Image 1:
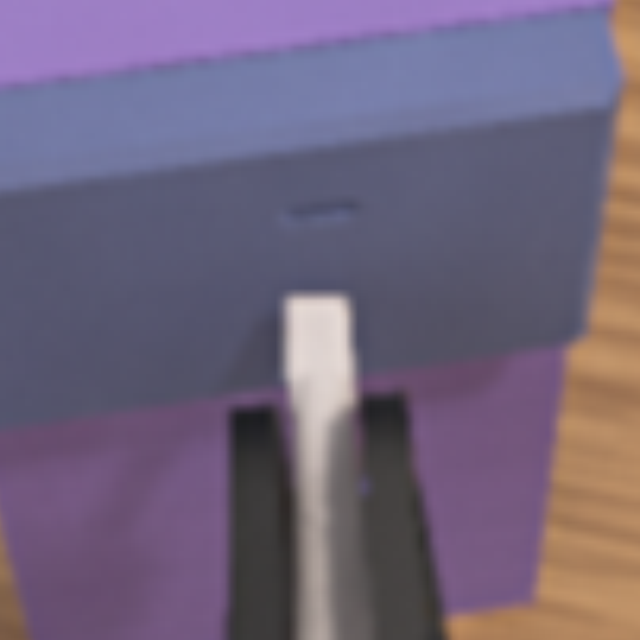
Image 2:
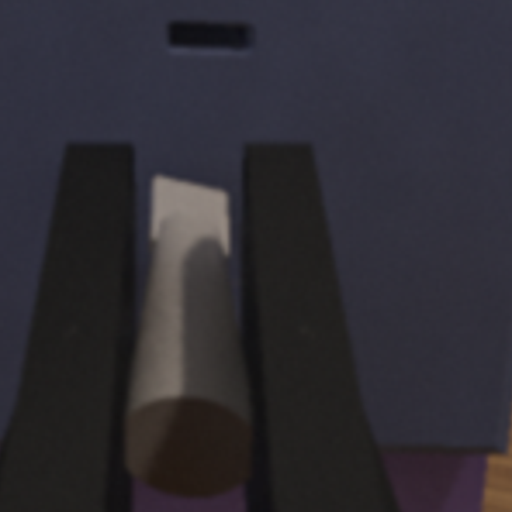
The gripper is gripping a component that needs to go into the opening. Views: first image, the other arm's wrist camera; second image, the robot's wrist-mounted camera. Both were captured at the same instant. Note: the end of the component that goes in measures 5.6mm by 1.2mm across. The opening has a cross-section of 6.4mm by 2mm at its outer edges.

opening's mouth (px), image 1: (321,213)
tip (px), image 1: (315,299)
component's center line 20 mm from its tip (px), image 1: (329,506)
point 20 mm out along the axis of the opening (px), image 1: (356,413)
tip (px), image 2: (188,191)
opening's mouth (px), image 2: (209,38)
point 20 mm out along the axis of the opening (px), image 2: (241,120)
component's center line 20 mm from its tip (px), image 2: (188,312)
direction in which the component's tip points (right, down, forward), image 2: [0.00, -0.36, 0.93]
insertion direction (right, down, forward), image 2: [-0.09, -0.30, 0.95]
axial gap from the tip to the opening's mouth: 2.5 mm
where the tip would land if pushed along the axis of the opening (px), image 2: (185,179)
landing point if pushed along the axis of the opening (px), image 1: (311,276)

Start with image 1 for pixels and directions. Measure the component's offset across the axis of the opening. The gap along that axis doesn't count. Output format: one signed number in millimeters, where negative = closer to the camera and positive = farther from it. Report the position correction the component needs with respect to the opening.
-11.3

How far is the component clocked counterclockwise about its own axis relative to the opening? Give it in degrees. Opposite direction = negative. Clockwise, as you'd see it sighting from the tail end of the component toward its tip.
-10

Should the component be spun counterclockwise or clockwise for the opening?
Counterclockwise

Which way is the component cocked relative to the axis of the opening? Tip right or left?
right

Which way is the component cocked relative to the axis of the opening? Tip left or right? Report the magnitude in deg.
5° right

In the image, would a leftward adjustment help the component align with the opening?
No

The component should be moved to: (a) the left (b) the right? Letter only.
b

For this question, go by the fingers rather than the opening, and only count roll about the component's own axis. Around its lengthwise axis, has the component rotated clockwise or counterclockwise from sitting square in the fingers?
clockwise

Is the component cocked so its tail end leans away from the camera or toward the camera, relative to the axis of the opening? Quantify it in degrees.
4° away
